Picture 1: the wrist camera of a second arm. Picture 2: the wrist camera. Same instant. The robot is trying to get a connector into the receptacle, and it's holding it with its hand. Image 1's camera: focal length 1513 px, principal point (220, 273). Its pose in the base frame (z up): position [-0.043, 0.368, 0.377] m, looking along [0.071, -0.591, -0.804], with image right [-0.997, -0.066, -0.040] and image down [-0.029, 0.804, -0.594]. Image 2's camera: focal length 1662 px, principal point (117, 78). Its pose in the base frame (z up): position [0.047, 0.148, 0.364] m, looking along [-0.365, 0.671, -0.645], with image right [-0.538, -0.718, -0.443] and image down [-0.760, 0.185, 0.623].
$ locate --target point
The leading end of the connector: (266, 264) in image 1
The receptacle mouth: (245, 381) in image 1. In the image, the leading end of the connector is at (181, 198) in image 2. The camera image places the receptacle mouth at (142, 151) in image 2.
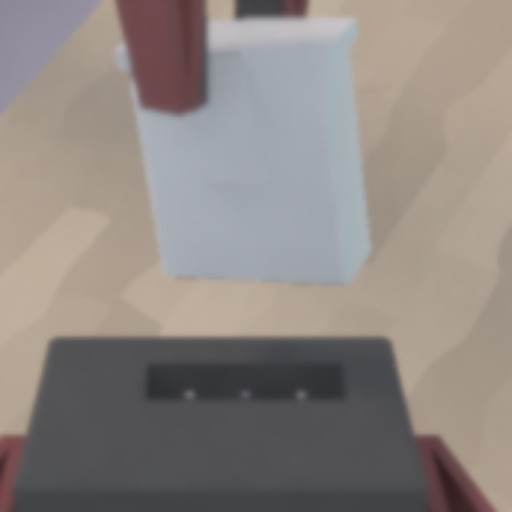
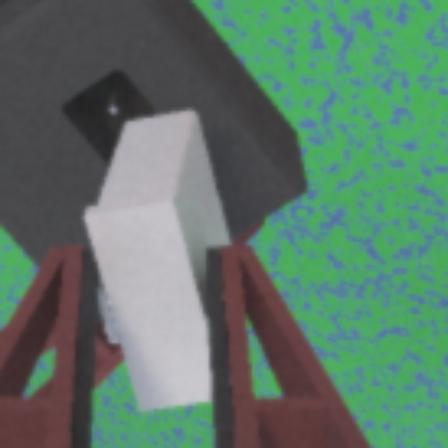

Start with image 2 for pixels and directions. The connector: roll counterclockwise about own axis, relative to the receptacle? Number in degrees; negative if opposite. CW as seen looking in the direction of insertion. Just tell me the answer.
-22
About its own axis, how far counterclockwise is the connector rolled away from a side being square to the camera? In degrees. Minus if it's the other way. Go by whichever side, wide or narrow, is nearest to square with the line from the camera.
25
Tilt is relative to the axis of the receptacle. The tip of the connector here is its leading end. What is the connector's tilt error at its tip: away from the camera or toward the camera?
The tip is off by 5° away from the camera.
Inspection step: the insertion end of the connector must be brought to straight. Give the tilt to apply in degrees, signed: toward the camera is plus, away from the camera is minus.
5°
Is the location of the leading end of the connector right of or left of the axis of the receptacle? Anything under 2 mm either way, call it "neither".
right
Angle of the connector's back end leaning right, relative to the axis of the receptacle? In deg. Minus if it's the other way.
-7
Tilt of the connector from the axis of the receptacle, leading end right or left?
right
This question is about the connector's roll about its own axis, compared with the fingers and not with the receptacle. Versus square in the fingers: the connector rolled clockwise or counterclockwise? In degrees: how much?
counterclockwise, 14 degrees
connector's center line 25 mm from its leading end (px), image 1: (235, 39)
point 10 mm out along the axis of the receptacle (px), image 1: (246, 295)
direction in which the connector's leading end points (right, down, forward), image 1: [0.14, 0.89, 0.43]
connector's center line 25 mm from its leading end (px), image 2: (156, 306)
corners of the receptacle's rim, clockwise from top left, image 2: (58, 107), (119, 66), (225, 194), (165, 232)
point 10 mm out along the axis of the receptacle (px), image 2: (143, 193)
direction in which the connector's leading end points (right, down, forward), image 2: [0.13, -0.36, 0.92]
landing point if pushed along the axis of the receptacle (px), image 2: (178, 148)
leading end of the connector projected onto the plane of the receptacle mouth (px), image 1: (265, 366)
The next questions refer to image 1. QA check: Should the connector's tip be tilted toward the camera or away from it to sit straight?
The tip should be tilted 3° toward the camera.
